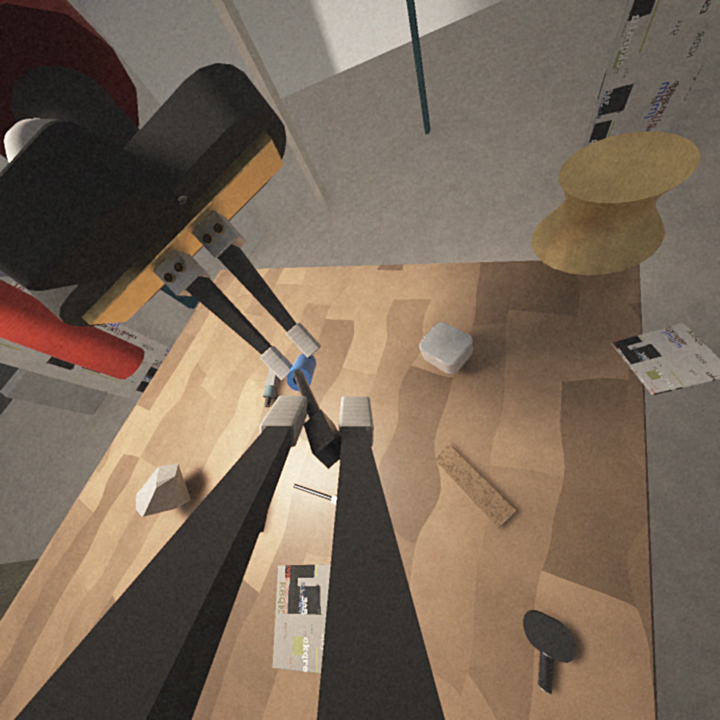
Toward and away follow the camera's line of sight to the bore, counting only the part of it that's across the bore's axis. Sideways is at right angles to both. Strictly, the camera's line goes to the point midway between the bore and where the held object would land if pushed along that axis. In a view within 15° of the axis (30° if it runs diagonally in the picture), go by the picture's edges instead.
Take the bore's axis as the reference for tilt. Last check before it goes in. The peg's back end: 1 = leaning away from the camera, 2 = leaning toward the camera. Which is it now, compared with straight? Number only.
2
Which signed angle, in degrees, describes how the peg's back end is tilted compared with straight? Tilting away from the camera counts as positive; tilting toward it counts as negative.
-7°
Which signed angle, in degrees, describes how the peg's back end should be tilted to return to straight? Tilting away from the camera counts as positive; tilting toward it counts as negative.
+7°
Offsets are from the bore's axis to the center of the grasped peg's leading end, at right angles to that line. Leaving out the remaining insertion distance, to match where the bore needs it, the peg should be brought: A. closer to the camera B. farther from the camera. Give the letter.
B
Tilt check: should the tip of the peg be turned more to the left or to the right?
right
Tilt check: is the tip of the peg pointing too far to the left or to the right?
left
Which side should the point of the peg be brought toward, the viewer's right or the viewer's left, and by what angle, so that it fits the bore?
The viewer's right, 14°
